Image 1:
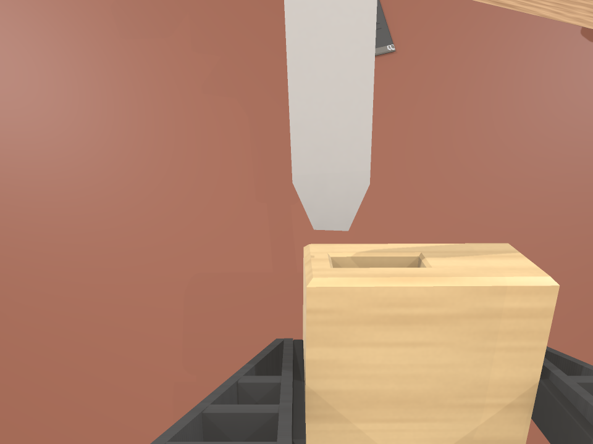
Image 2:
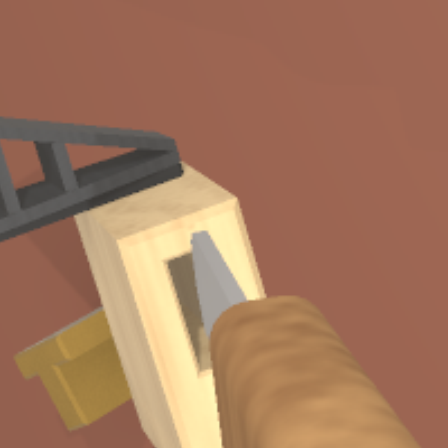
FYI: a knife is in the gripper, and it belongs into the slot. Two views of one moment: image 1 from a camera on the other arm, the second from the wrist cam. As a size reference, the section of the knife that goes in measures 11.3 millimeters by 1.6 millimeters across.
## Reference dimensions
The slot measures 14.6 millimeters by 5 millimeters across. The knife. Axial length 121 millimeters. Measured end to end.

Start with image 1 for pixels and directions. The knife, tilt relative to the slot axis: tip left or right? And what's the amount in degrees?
Right, 1°
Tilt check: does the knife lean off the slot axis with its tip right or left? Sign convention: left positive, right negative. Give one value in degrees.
-1
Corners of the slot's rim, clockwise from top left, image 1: [330, 253], [419, 253], [427, 266], [333, 266]
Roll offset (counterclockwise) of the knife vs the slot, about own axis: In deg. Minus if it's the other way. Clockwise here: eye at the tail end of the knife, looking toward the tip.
-9
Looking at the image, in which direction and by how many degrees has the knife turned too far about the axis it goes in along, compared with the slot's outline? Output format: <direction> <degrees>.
clockwise 9
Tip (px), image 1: [331, 229]
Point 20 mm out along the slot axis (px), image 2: [254, 359]
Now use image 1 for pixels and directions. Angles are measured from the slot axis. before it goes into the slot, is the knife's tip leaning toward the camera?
no
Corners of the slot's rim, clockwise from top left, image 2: [167, 262], [206, 247], [240, 359], [201, 373]
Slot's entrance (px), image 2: [204, 311]
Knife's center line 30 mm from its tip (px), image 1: [330, 17]
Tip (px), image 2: [197, 263]
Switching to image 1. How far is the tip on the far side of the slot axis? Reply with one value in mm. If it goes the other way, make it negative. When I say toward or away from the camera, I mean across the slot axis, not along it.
-1.3
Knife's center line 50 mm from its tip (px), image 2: [268, 404]
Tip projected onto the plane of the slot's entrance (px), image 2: [185, 253]
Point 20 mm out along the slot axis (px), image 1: [386, 133]
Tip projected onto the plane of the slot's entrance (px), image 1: [330, 260]
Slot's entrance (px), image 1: [377, 259]
